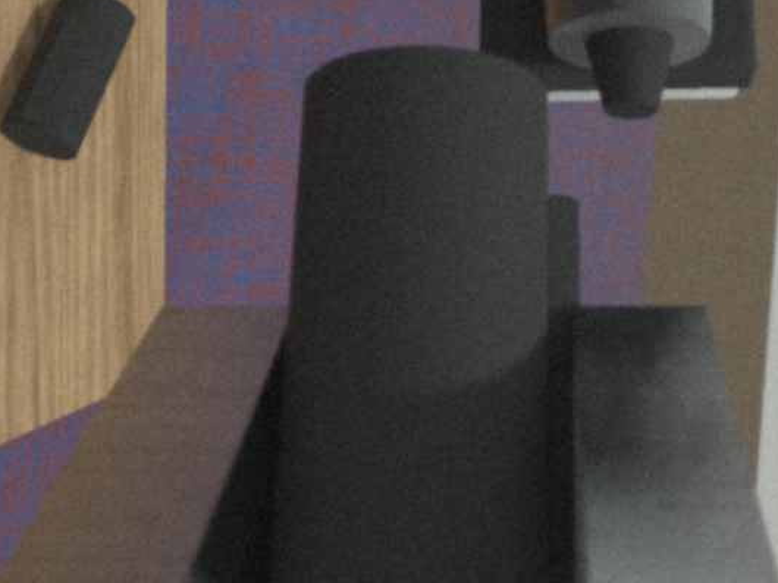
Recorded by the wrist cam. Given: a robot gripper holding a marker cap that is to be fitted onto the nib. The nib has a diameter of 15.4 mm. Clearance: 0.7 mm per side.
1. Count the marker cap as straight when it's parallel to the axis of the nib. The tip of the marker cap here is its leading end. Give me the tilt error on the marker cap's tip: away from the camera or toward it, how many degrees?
Away from the camera, 1.9°
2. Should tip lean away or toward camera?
toward
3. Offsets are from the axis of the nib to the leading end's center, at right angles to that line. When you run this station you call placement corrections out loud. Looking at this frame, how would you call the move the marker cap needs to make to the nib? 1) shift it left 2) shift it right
2
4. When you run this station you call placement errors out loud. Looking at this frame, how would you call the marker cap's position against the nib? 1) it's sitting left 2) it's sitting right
1
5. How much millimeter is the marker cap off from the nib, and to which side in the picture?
16.6 mm to the left
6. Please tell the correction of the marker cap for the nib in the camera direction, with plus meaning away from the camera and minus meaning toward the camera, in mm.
+8.5 mm
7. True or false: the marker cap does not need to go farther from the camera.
False
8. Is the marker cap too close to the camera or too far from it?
Too close
